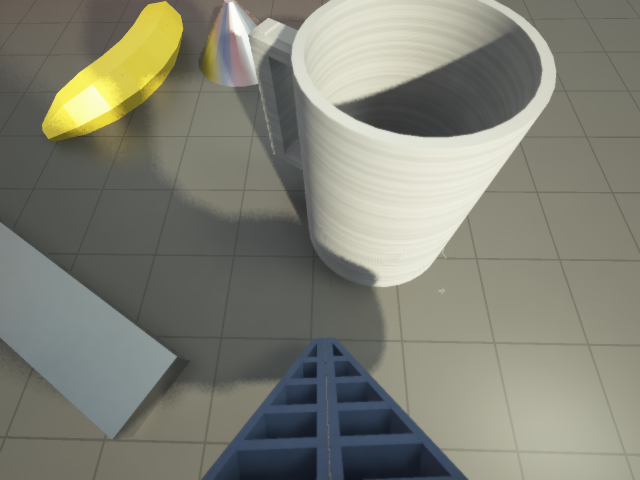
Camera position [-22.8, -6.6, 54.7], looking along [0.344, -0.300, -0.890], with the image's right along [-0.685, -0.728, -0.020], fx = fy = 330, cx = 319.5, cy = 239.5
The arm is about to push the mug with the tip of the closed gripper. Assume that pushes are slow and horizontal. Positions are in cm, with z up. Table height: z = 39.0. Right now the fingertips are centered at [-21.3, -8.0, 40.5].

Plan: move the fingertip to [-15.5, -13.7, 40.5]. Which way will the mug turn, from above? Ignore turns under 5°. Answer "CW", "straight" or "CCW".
CW

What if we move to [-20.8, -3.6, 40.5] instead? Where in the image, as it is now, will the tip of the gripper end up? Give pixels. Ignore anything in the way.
[231, 426]

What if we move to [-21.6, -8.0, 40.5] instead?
[329, 359]

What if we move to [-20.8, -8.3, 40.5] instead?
[321, 338]

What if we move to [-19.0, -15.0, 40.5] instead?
[394, 216]

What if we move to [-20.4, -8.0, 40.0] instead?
[310, 339]
